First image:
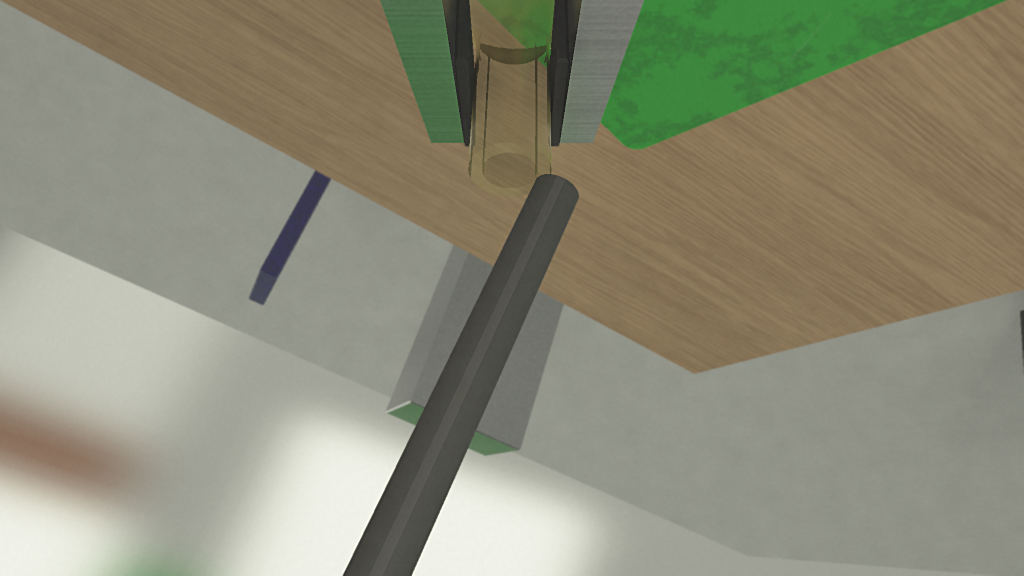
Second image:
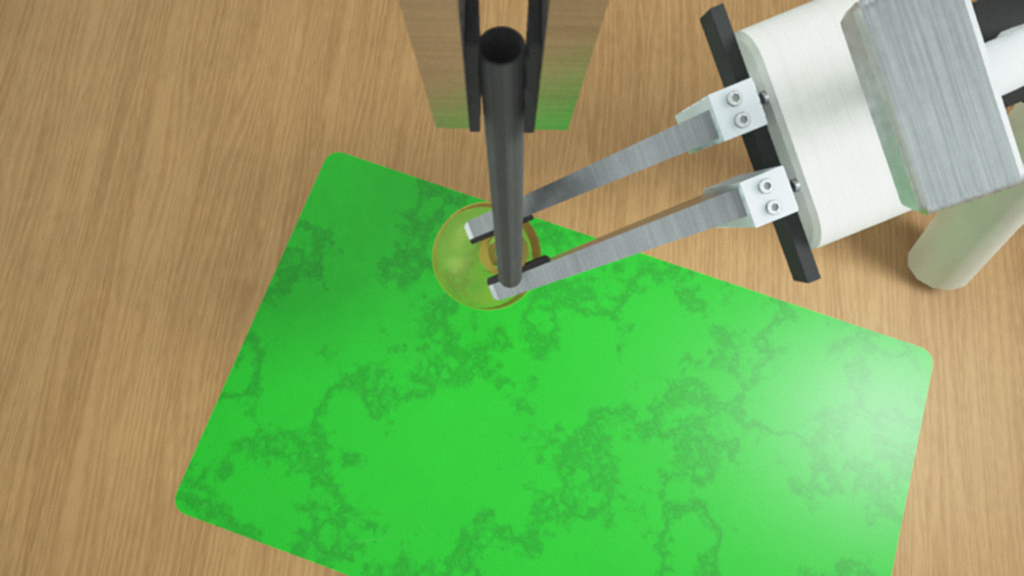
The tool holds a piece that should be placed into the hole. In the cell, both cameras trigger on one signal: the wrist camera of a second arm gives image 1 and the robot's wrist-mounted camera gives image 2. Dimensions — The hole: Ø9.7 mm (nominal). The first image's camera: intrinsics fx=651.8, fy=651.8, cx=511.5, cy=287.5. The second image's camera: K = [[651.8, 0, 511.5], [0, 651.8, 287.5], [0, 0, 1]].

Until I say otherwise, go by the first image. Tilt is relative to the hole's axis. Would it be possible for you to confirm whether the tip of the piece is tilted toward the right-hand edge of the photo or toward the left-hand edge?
It is tilted toward the right-hand edge.
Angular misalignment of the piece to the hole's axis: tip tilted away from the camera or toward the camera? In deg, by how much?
0 deg
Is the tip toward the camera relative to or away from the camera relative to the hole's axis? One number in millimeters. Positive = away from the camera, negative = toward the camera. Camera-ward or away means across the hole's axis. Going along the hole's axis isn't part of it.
3.4
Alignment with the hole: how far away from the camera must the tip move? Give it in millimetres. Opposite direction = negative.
-3.4
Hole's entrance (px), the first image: (509, 171)
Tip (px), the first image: (556, 190)
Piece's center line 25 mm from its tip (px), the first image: (502, 306)
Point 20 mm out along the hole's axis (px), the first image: (507, 268)
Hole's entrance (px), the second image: (508, 251)
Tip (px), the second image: (510, 276)
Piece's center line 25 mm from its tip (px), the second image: (509, 251)
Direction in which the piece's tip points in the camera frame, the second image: [0.01, 0.31, 0.95]
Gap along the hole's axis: 1.6 mm
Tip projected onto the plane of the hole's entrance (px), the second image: (509, 276)
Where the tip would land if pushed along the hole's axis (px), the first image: (556, 183)
